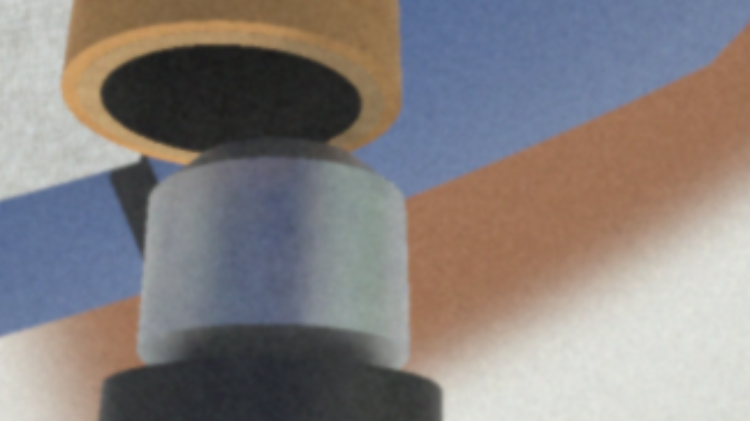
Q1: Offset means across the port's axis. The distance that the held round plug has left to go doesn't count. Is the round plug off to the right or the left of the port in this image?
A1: The right
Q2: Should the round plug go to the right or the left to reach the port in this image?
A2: The left
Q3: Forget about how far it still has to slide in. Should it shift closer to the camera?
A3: Yes
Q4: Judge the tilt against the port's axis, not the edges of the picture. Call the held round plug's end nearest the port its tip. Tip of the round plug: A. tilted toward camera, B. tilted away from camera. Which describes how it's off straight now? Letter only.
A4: B
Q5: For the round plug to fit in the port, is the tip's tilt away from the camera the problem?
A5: Yes
